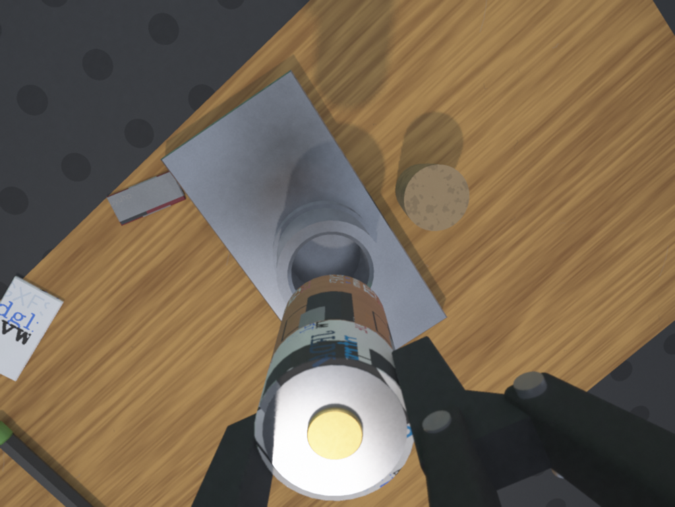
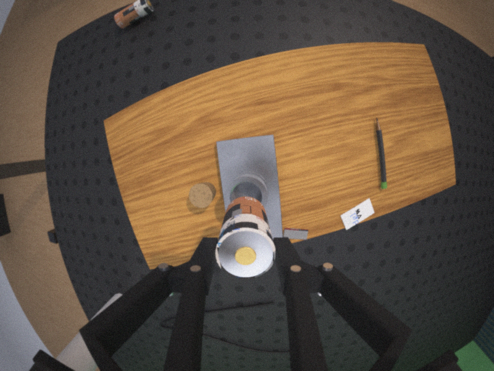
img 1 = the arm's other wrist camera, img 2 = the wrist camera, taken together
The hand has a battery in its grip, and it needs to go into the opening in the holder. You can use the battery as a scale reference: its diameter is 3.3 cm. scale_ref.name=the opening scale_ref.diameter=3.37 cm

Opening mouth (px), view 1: [331, 274]
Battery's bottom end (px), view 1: [334, 324]
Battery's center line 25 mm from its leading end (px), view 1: [334, 357]
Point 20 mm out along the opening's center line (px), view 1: [335, 289]
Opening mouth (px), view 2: [246, 197]
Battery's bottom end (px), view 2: [245, 215]
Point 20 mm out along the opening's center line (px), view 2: [245, 202]
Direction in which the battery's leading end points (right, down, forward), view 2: [0.00, -0.23, 0.97]
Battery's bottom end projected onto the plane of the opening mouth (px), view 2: [249, 200]
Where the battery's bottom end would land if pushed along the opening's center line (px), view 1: [321, 272]
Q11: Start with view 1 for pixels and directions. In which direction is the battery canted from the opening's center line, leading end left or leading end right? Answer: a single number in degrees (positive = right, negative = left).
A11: +5
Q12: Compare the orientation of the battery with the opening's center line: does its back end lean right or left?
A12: Left
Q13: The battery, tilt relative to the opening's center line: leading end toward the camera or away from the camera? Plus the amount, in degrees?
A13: Away, 3°
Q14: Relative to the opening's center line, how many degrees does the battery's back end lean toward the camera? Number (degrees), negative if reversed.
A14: +3
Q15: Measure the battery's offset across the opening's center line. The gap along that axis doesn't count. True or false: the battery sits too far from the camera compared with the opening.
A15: False
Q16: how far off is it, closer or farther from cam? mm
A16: closer, 1.9 mm
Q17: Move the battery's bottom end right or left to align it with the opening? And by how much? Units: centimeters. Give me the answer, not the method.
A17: Right, 0.38 cm
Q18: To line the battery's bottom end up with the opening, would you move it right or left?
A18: Right
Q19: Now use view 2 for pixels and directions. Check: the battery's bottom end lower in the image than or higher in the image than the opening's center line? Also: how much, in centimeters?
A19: Lower, 0.26 cm
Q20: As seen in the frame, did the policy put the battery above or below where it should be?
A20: Below
